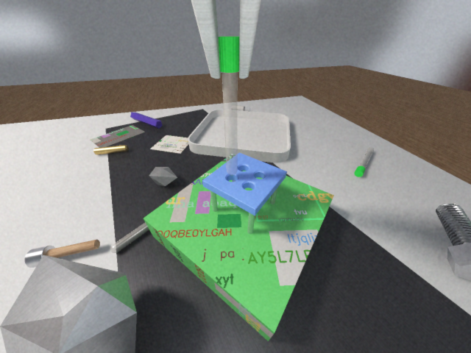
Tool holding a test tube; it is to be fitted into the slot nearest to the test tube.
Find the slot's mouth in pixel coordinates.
(232, 177)
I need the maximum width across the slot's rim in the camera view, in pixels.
11 px
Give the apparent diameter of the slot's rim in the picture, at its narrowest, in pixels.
7 px
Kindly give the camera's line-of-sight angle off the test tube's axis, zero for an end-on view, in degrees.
50.4°
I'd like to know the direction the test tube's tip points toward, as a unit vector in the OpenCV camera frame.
[0.00, 0.76, 0.65]
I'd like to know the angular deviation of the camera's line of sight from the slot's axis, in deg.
49.3°
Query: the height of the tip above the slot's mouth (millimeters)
3.5 mm
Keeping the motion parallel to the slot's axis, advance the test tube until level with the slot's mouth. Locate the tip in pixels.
(232, 177)
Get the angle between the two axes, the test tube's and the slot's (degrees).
0.1°
